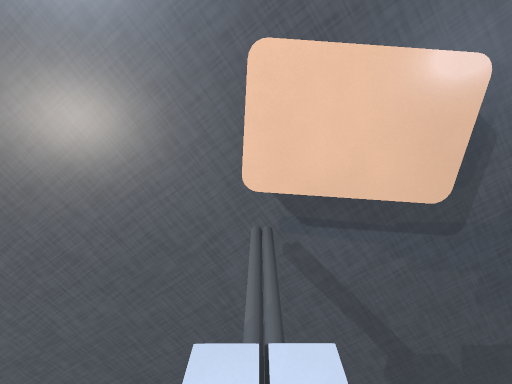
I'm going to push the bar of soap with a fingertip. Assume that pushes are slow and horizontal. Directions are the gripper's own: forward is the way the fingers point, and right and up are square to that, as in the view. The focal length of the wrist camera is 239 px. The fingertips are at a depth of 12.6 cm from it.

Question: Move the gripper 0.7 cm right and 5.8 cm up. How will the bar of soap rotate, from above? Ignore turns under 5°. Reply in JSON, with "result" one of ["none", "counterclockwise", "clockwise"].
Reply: {"result": "clockwise"}

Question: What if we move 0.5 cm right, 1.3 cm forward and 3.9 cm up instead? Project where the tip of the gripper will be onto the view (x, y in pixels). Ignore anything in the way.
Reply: (269, 157)
